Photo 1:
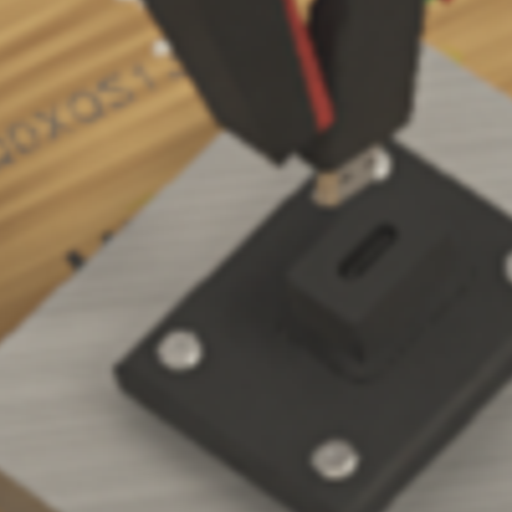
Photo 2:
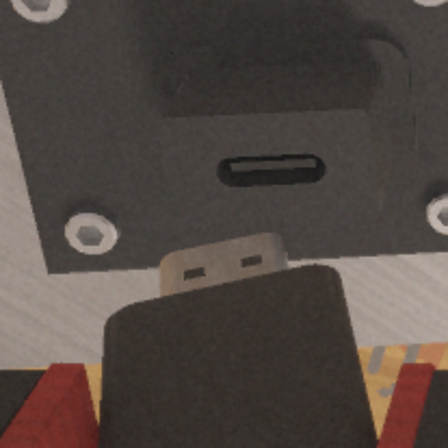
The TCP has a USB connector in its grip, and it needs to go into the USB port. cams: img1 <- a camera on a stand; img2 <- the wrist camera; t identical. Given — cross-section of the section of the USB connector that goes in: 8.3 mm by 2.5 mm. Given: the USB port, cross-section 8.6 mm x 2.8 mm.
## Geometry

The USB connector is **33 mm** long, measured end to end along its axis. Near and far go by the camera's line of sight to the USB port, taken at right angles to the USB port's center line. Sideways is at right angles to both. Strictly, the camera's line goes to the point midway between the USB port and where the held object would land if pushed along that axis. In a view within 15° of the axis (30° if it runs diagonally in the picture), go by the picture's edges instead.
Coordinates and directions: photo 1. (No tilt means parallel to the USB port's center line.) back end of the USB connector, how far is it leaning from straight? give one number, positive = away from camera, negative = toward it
+11°

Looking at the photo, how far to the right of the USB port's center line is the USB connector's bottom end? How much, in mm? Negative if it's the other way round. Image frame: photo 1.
-0.9

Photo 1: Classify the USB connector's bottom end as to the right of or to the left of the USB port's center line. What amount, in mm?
left, 0.9 mm

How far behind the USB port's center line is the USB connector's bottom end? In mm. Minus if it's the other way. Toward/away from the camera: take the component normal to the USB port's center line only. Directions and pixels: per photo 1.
0.4

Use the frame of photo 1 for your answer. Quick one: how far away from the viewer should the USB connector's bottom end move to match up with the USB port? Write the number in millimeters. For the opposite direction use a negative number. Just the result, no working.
-0.4
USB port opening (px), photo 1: (367, 251)
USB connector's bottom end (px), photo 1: (346, 187)
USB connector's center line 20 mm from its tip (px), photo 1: (363, 43)
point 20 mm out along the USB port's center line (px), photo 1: (346, 145)
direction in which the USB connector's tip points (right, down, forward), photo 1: [-0.19, 0.70, 0.69]
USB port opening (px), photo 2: (271, 170)
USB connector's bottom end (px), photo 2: (222, 254)
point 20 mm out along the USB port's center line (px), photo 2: (198, 342)
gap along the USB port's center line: 12.0 mm
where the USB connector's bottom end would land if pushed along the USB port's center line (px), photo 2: (263, 161)
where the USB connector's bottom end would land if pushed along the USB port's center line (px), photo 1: (358, 250)

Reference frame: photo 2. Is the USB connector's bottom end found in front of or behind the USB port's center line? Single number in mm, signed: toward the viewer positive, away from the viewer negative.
0.6

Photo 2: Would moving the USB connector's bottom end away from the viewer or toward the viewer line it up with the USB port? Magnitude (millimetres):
away, 0.6 mm

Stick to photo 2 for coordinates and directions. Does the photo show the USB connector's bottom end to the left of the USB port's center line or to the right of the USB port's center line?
left
